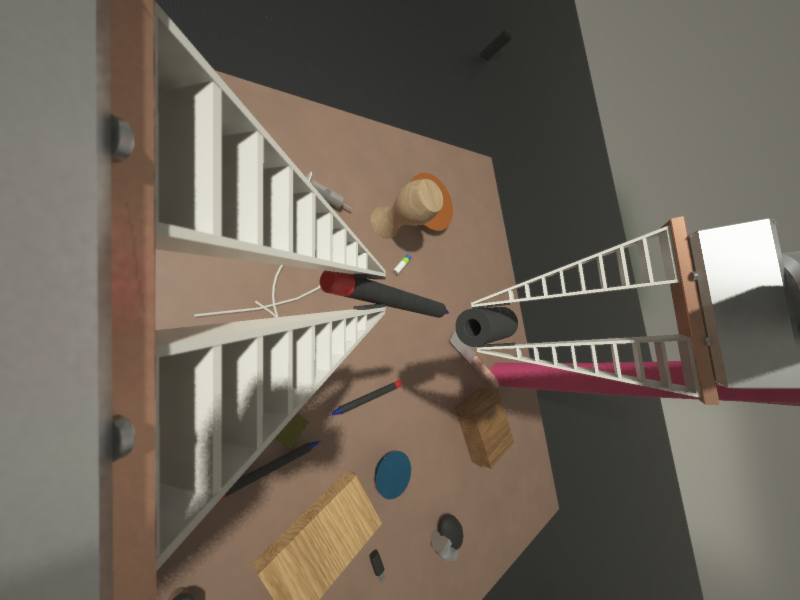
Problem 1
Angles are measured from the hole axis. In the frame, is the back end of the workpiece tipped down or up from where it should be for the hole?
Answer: up

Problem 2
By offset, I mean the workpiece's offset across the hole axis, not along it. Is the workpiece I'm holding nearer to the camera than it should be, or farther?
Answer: It's farther than it should be.

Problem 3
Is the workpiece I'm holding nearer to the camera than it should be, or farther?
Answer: It's farther than it should be.

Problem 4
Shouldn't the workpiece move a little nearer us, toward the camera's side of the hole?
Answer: Yes

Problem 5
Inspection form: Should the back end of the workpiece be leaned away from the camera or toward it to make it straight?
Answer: The back end should be leaned 8° away from the camera.

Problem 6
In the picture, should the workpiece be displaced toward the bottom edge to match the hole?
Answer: Yes
